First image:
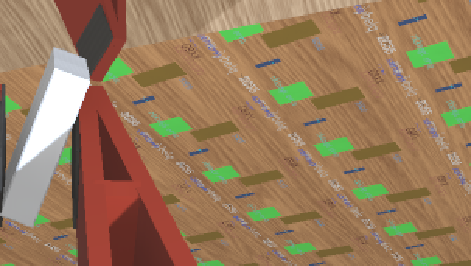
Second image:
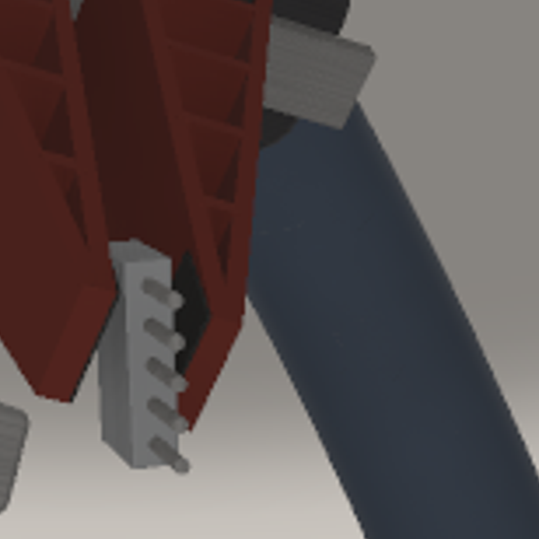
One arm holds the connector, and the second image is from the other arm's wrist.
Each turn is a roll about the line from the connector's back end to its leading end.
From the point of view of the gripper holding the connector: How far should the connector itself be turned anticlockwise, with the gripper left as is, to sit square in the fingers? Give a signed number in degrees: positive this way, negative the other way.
20
